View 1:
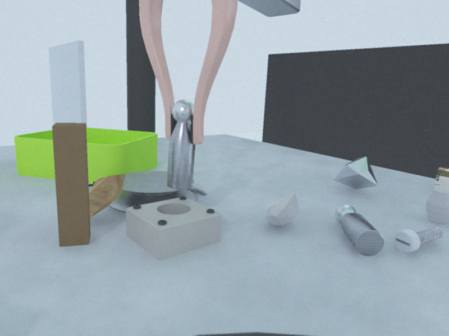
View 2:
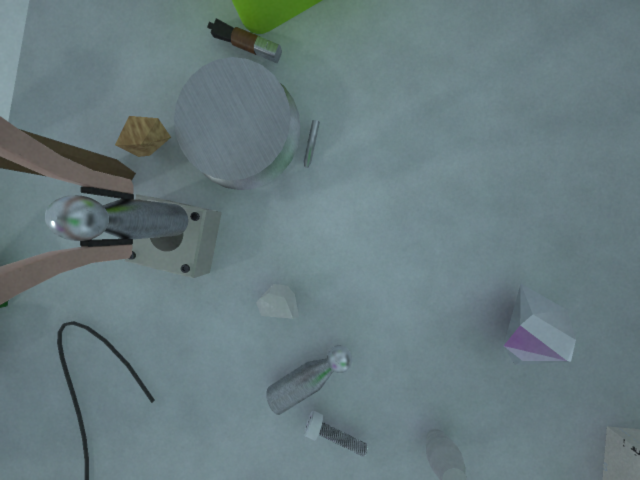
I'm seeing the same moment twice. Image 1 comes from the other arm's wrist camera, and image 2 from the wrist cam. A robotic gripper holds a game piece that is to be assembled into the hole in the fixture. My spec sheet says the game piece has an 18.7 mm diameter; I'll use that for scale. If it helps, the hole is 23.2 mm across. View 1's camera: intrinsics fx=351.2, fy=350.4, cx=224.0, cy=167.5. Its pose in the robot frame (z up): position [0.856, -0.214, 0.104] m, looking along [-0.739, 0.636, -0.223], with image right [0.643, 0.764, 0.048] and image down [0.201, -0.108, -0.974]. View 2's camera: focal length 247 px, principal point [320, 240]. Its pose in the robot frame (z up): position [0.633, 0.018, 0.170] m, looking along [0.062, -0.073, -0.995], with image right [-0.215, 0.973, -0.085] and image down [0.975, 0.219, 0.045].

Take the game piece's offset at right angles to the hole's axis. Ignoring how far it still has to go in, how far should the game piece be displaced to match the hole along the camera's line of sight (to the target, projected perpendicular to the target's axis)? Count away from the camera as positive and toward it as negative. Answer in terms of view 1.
-15 mm

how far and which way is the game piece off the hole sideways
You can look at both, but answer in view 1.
4 mm right

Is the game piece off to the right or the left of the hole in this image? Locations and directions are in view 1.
The right
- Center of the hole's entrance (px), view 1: [173, 208]
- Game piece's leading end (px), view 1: [179, 186]
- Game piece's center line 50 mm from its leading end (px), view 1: [184, 117]
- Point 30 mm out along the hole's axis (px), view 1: [174, 166]
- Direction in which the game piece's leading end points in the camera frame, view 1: [-0.09, 0.97, 0.21]
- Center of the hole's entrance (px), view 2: [166, 233]
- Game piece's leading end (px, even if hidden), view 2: [173, 220]
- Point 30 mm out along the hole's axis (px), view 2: [125, 234]
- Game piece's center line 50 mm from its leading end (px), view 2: [89, 218]
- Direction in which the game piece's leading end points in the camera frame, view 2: [0.05, -0.07, 1.00]
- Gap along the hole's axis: 12 mm
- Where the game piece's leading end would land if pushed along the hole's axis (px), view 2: [186, 220]
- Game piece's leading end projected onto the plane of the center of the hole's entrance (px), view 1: [179, 201]
